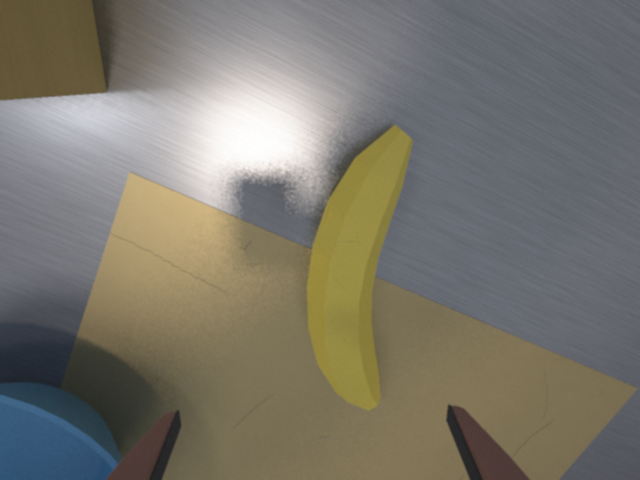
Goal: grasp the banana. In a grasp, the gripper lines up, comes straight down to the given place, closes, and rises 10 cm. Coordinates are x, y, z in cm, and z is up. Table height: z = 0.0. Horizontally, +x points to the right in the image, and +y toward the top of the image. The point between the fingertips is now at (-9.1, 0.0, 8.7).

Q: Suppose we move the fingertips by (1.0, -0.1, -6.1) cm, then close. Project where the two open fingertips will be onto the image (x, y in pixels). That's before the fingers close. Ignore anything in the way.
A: (251, 302) and (426, 299)

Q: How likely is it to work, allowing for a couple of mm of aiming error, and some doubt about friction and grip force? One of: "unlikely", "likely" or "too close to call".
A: unlikely

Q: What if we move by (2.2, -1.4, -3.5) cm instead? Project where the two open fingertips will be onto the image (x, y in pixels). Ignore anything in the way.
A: (280, 373) and (477, 369)

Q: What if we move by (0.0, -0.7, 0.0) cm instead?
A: (183, 438) and (444, 432)

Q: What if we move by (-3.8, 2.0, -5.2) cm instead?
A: (104, 262) and (300, 259)

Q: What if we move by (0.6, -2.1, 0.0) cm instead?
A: (212, 479) and (461, 473)
